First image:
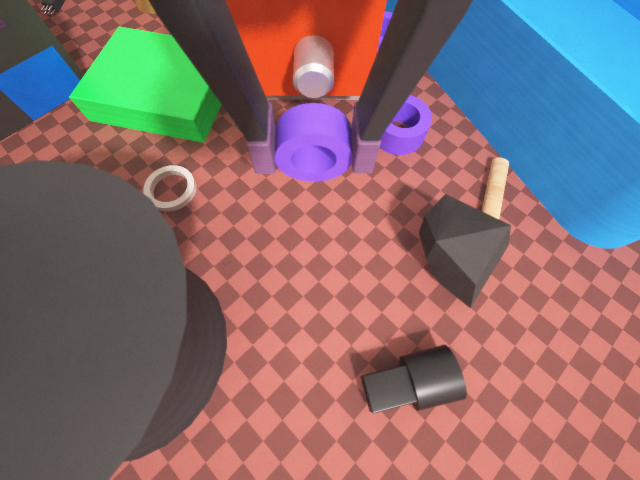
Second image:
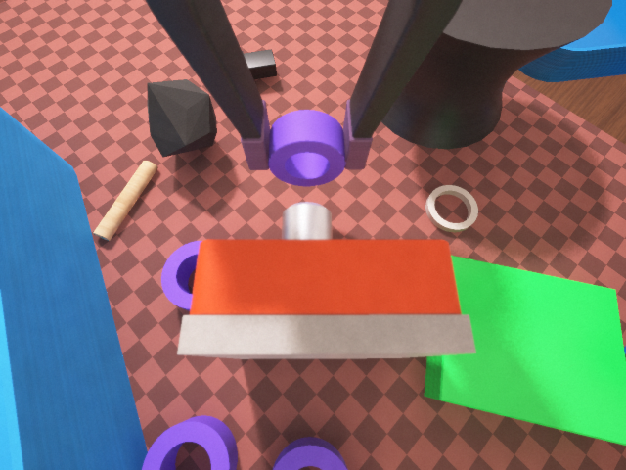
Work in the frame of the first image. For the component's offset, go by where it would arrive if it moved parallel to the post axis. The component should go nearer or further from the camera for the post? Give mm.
Nearer, 4.1 mm.
